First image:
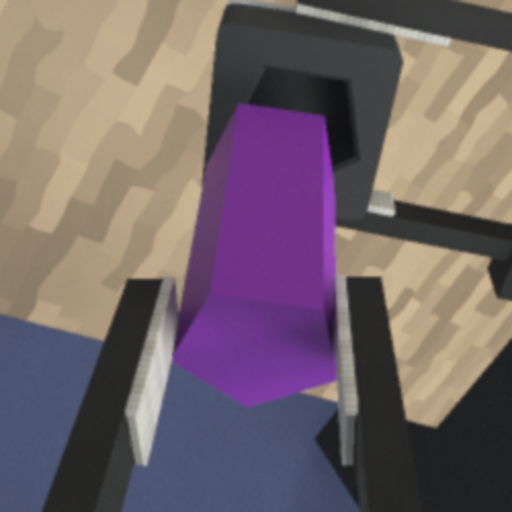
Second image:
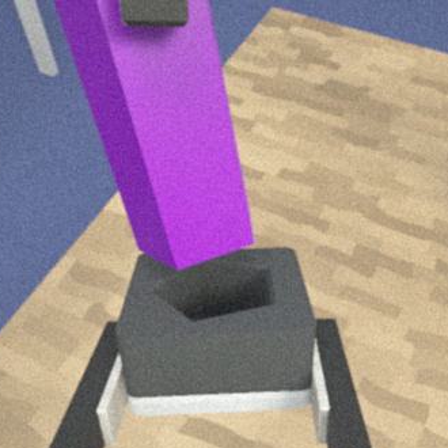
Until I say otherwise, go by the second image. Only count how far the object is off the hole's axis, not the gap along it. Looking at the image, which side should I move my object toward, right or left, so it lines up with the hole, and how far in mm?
Right, 3 mm

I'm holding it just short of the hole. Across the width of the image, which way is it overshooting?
To the left.

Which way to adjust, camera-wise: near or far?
Near.

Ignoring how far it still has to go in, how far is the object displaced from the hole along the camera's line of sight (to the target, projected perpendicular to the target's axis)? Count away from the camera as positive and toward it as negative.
+5 mm

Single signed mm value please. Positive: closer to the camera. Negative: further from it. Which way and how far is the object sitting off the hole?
-5

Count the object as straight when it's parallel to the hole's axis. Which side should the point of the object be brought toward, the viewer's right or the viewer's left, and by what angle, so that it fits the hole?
The viewer's left, 10°

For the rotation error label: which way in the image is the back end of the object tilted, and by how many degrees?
Left, 10°
